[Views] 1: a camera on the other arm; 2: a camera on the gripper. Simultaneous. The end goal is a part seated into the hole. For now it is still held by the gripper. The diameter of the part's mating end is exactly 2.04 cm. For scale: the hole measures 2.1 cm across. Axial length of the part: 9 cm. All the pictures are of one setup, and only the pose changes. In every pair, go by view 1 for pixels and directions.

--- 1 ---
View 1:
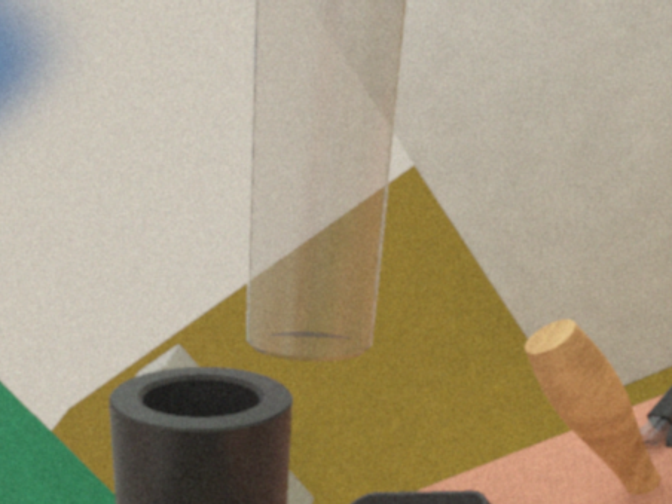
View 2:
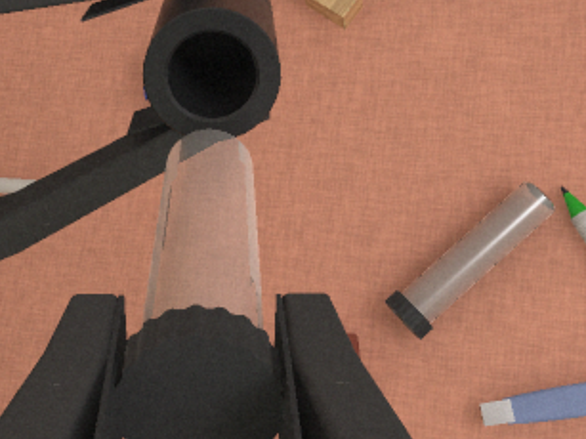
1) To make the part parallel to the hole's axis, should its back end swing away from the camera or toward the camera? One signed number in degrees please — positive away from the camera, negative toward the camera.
-0.6
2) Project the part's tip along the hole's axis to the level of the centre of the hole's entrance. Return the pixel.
(304, 406)

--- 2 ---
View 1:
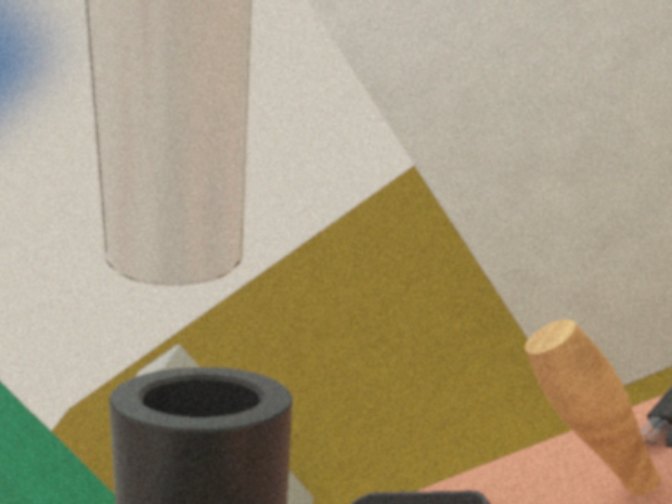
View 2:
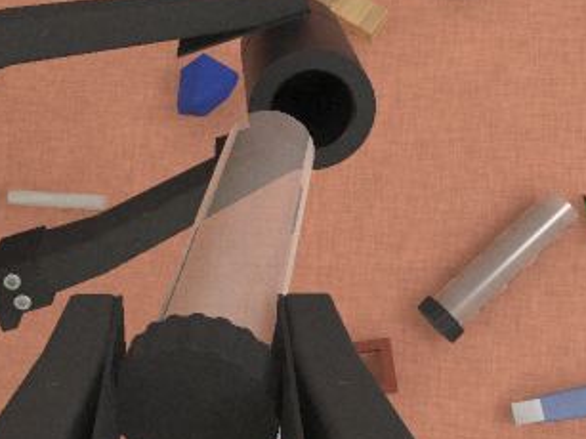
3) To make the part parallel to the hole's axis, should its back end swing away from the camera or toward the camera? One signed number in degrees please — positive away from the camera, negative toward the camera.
11.5
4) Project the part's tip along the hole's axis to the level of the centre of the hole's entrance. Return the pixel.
(177, 418)

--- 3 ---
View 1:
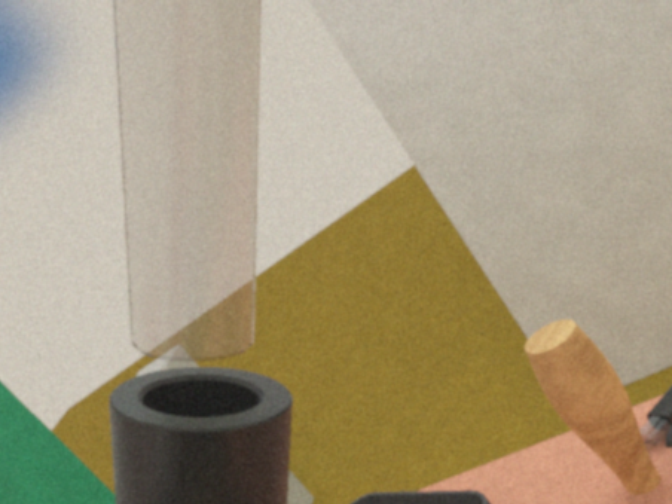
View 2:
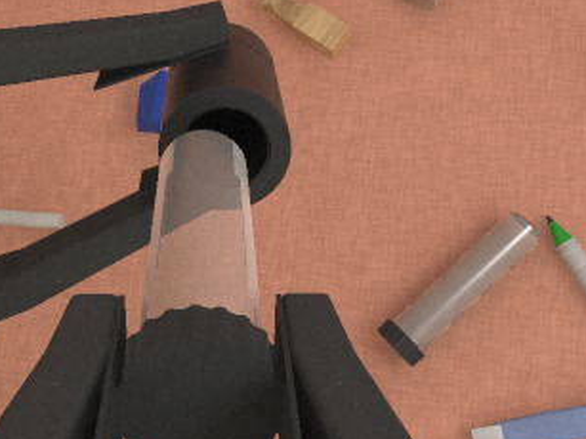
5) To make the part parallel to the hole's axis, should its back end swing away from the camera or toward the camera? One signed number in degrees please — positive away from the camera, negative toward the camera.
0.0
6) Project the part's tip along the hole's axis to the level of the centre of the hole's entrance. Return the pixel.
(193, 404)

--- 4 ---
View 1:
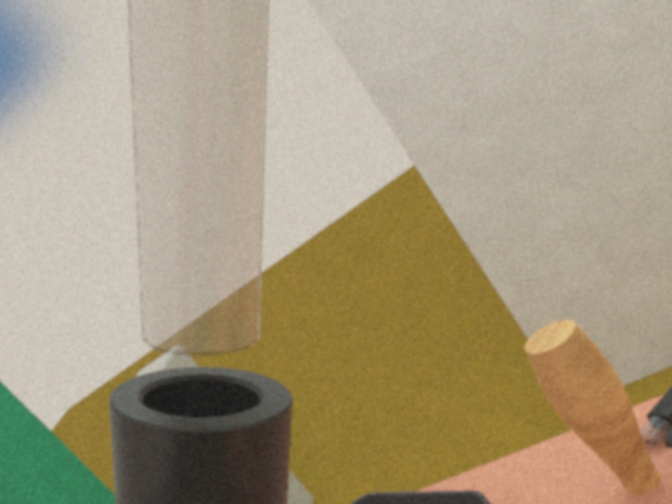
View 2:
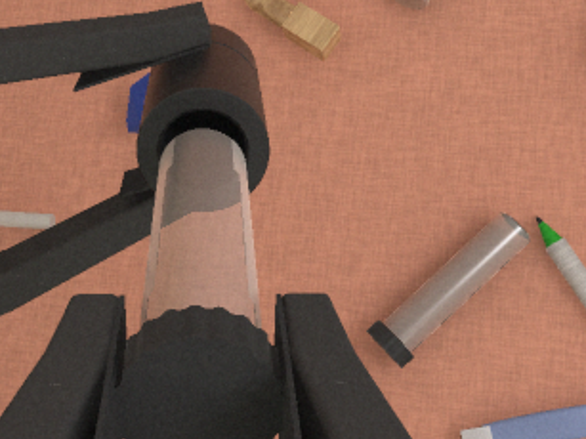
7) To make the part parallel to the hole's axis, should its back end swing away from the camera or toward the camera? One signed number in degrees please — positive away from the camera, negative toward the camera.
0.0
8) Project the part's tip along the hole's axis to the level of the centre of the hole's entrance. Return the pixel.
(201, 394)
